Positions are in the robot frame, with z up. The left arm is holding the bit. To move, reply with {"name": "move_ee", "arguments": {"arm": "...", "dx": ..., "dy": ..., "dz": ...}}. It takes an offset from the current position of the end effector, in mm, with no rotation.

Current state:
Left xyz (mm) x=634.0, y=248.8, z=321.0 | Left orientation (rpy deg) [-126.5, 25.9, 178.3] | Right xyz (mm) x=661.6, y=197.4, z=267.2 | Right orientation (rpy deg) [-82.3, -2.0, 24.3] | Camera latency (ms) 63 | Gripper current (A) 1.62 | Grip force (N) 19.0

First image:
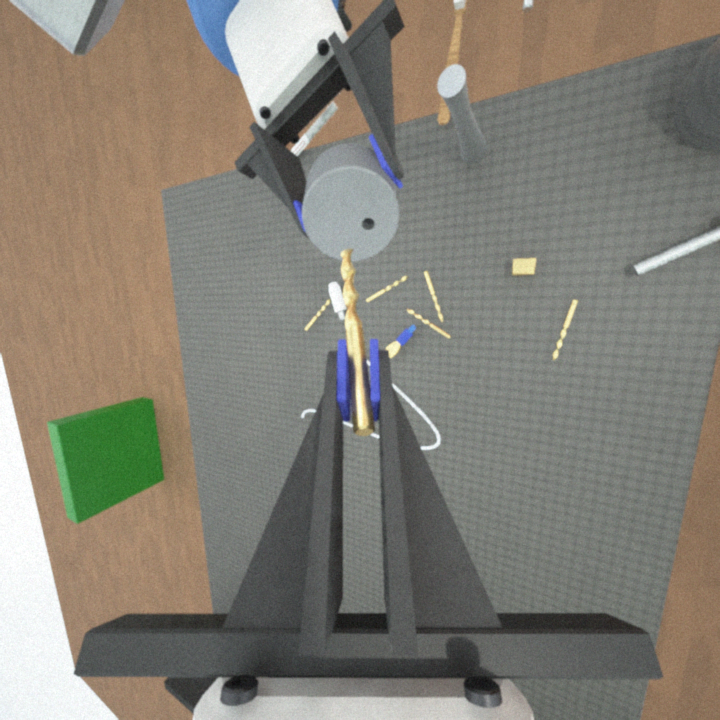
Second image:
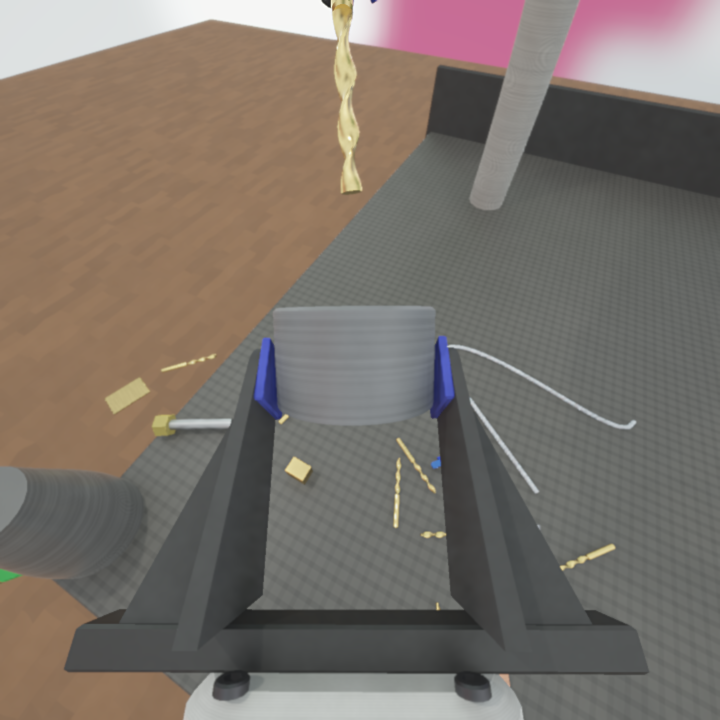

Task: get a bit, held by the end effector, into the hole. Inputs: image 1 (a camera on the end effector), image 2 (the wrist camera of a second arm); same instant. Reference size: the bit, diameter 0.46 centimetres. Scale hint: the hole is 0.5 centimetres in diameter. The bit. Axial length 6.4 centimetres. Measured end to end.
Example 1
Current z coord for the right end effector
267.2
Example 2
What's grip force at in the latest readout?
19.0 N
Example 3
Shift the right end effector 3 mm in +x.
{"name": "move_ee", "arguments": {"arm": "right", "dx": 3.0, "dy": 0.0, "dz": 0.0}}
